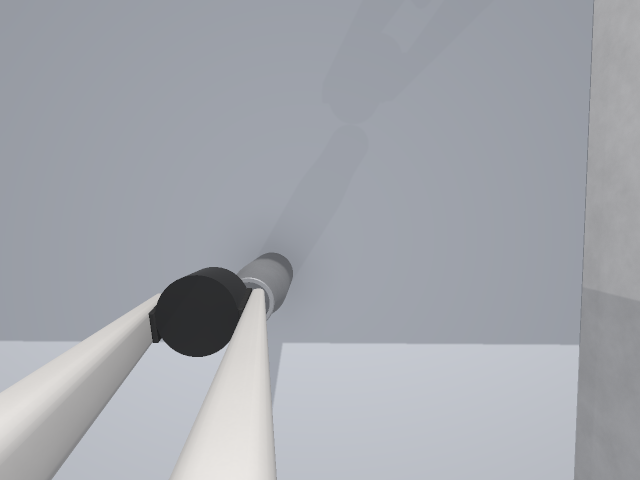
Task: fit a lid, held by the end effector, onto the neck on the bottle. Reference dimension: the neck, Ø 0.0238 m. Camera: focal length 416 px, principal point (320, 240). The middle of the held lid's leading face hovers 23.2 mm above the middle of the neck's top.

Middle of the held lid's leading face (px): (214, 301)
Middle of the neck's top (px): (248, 303)
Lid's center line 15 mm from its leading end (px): (204, 309)
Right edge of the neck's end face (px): (273, 302)
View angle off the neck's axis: 14 degrees
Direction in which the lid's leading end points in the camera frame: [-0.01, -0.05, 1.00]
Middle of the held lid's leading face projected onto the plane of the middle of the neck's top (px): (226, 292)
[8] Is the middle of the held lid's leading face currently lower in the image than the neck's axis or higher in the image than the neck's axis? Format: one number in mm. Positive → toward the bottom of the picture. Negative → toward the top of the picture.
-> -5.2
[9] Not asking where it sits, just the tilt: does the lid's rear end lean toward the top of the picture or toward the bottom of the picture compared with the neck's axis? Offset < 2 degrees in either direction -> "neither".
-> neither
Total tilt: 0 degrees
